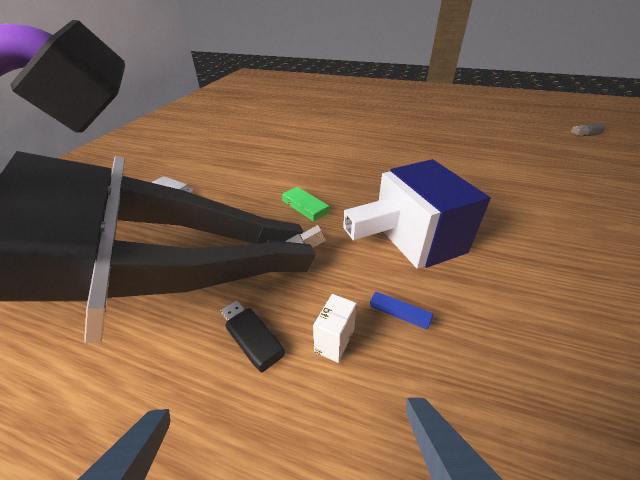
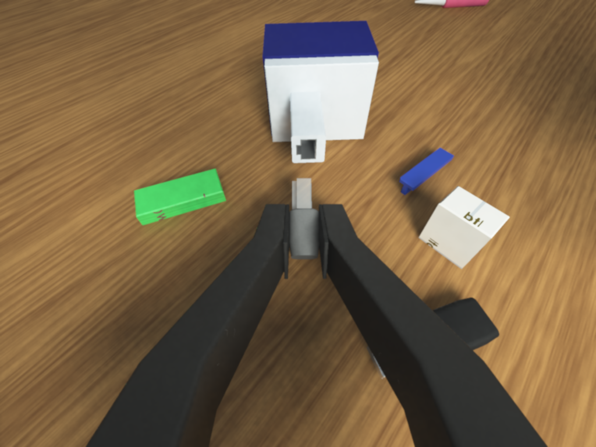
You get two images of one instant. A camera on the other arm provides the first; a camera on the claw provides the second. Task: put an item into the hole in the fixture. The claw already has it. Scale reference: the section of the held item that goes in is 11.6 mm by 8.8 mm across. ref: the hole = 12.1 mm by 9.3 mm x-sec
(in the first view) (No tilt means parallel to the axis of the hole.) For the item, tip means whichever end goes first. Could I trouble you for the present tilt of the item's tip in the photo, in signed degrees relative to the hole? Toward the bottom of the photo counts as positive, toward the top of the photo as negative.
-13°

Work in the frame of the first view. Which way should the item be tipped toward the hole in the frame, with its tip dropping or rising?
dropping

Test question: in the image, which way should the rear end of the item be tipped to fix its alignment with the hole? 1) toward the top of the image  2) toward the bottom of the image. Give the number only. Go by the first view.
1

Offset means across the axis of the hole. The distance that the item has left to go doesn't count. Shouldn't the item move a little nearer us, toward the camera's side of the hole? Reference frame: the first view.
Yes

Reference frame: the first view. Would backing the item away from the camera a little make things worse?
Yes

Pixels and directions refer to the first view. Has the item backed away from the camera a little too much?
Yes

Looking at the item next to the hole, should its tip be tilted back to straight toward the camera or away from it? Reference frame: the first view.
Its tip should be tilted back away from the camera.
